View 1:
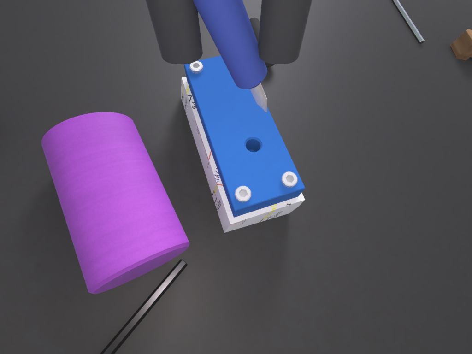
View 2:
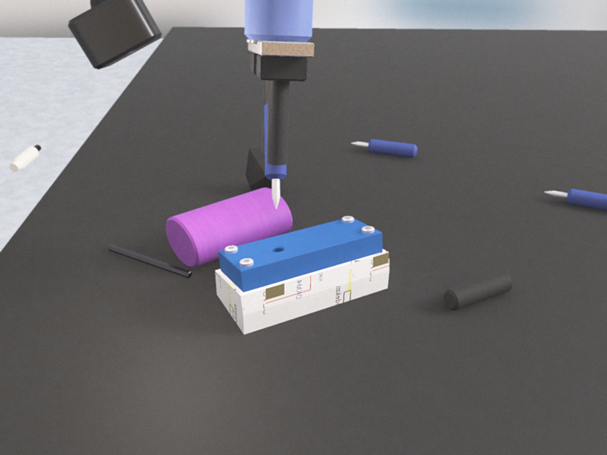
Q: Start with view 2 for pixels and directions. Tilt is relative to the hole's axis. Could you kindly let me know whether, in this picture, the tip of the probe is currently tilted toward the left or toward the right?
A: The tip is tilted toward the left.

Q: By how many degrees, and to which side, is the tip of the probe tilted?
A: 4.7° to the left

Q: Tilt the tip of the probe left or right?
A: Right

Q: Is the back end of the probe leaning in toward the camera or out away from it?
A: away

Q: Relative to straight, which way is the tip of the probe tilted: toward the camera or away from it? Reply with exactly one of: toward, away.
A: toward

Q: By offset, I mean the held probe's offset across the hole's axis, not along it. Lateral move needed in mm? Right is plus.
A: -1.3 mm

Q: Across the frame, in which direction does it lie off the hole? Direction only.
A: right

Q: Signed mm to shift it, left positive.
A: 1.3 mm

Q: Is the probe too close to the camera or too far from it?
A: Too close

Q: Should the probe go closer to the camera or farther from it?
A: Farther

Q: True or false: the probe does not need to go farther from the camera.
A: False
